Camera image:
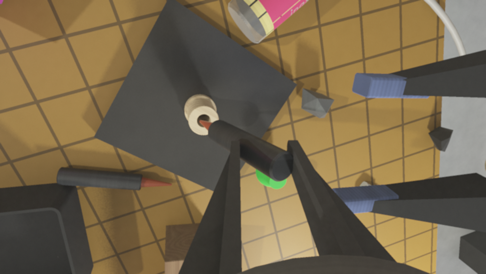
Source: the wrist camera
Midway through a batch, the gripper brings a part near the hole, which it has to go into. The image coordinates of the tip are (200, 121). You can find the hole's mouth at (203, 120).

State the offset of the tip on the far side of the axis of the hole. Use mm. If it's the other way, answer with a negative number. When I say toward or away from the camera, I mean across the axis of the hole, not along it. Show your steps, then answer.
Tip at (200, 121), hole at (203, 120)
Gap along the axis ≈ 12.2 mm
Pushed straight in, it lands at (199, 116)
Its miss has a component of 5.1 px towards the camera
Scale that way ≈ 1.21 px/mm
Offset = 5.1 / 1.21 = 4.2 mm
Answer: -4.2
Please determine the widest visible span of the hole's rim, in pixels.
14
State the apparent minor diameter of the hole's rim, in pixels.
13
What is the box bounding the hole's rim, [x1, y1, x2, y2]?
[196, 114, 210, 127]
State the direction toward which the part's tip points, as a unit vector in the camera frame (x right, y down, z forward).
[-0.53, -0.27, 0.81]
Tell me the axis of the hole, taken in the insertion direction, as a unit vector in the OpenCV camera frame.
[-0.22, -0.34, 0.92]
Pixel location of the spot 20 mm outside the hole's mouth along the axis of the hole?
(206, 128)
